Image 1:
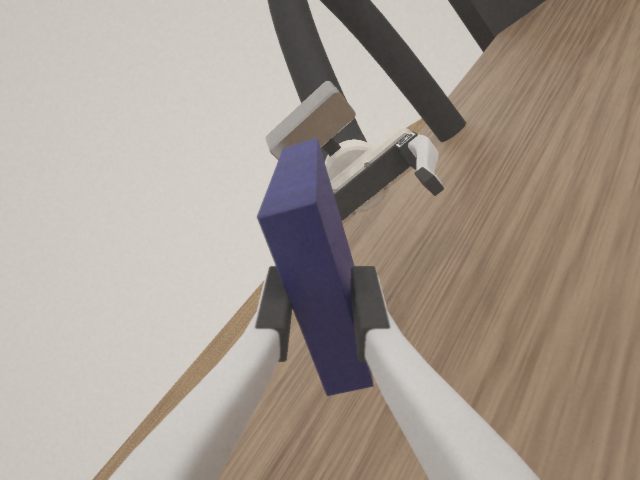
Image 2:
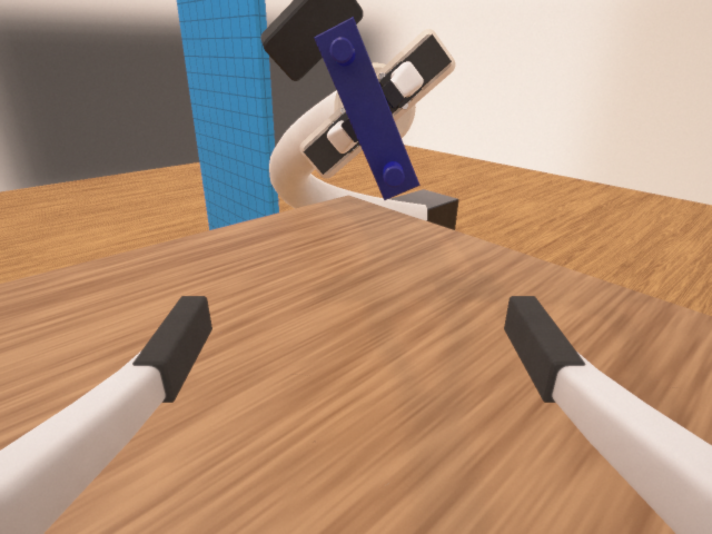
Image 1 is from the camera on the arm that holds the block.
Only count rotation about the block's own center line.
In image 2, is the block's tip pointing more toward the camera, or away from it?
toward
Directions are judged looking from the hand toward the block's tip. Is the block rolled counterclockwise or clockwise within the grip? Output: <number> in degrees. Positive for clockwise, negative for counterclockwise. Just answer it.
-16.2
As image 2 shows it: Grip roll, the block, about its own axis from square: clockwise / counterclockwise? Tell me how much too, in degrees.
clockwise, 16.2°
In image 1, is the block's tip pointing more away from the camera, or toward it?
away
